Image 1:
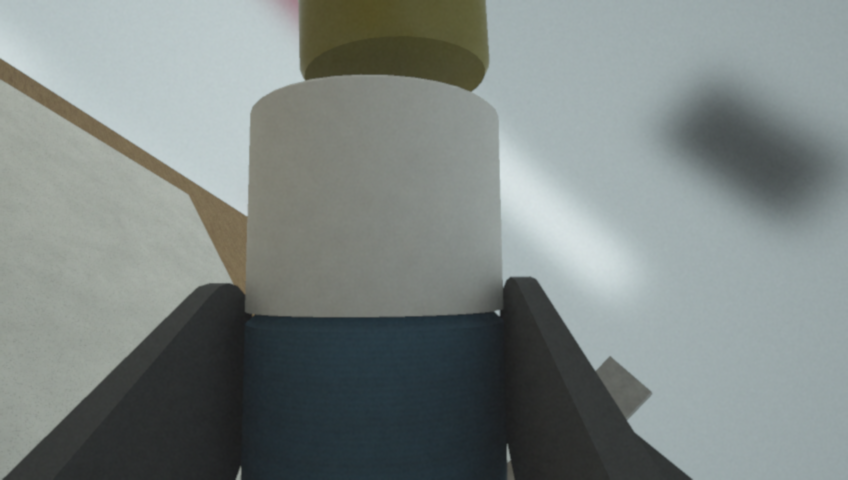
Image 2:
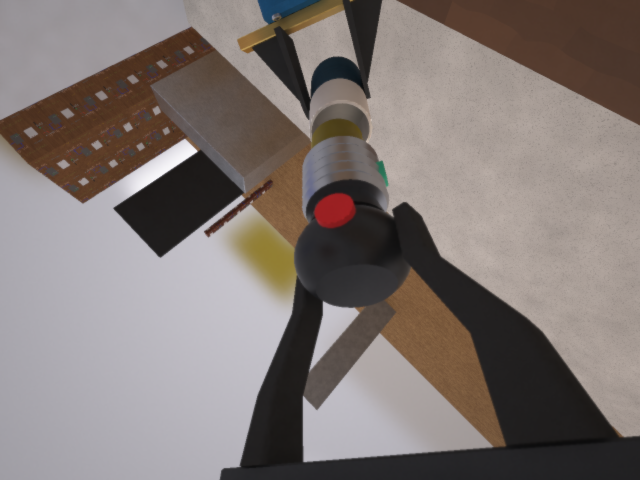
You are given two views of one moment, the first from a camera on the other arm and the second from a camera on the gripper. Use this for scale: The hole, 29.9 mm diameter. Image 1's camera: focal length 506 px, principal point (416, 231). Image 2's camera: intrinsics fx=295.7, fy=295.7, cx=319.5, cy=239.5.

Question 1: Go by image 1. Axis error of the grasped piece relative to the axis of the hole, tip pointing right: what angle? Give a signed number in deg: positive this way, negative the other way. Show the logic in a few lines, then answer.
Tip at (395, 80)
10 mm back along its center line: (392, 12)
If it were straight, that would be at (395, 12)
The difference has a component of 2.4 px left
At about 7.07 px/mm, that's 2.4 / 7.07 = 0.3 mm
Its tail end leans asin(0.3 / 10) = 2° that way, so its tip points right
Answer: 2

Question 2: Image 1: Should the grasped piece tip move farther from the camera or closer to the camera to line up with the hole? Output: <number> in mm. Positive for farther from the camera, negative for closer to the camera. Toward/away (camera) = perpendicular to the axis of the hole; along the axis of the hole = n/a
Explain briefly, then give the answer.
Image 1: tip at (395, 80), hole at (376, 122)
Image 2: tip at (336, 141), hole at (340, 132)
Let g be the gap along the axis, d the offset away from image 1's camera, and s the offset to the right in image 1
s ≈ 2.6 mm
In image 1 it looks 5.8 mm out along the axis: 0.95 g - 0.31 d + 0.01 s = 5.8
In image 2 it looks 4.5 mm out along the axis: 0.5 g + 0.83 d + 0.24 s = 4.5
Solving: g = 6.4 mm, d = 0.8 mm
Answer: -0.8
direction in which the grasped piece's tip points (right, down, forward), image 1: [0.04, 0.99, -0.11]
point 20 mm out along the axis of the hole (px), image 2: (342, 154)
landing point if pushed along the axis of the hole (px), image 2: (336, 135)
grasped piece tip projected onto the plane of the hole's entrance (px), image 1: (395, 124)
